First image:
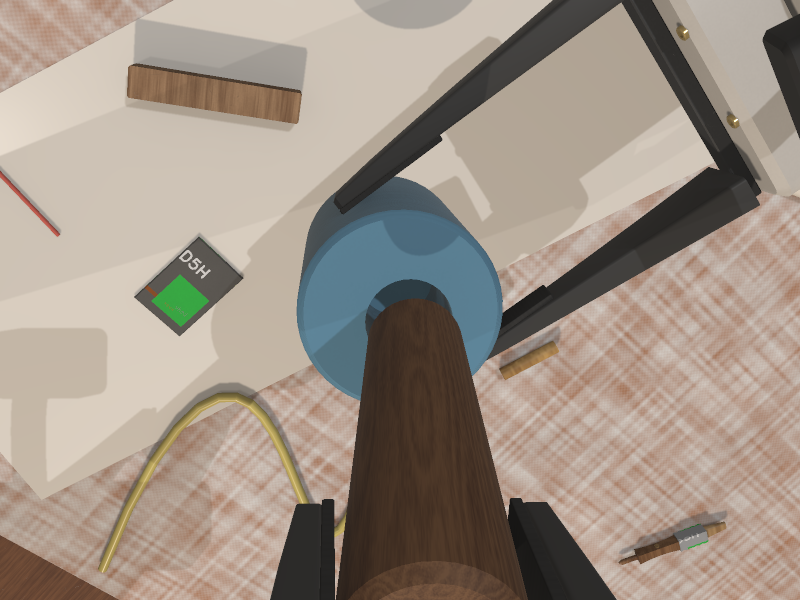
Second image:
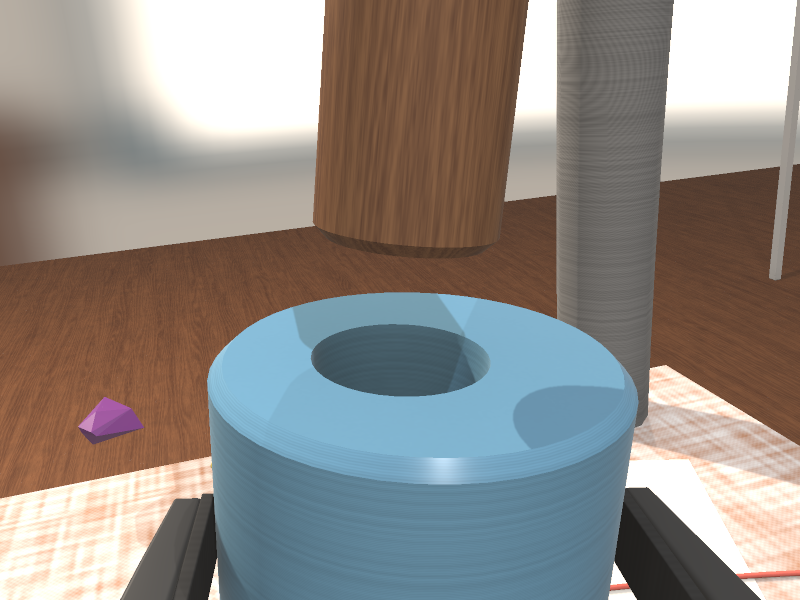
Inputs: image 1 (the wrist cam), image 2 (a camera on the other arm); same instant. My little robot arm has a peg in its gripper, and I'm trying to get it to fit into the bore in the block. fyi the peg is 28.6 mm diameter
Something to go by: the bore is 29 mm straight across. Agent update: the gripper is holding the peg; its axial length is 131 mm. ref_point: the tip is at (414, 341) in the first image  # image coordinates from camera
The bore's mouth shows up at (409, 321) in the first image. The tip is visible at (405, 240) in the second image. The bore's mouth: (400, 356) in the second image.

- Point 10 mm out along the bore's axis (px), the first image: (412, 331)
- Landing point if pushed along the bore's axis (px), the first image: (408, 321)
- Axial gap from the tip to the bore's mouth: 19.2 mm
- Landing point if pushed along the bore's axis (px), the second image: (401, 355)

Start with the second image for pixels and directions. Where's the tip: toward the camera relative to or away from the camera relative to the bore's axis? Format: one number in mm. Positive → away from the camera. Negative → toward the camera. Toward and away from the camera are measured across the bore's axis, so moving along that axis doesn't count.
0.2
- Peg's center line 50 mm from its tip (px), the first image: (419, 410)

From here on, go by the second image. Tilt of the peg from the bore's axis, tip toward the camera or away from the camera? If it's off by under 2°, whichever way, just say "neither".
Toward

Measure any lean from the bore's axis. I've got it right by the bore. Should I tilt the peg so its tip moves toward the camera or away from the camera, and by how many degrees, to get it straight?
Tip away from the camera, 4°
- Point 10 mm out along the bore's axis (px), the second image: (402, 297)
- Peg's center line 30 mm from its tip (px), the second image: (423, 35)

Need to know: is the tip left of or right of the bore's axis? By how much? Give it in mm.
0.0 mm

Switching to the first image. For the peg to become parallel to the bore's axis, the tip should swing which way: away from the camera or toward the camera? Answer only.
Toward

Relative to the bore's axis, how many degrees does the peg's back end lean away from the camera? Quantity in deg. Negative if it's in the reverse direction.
-2
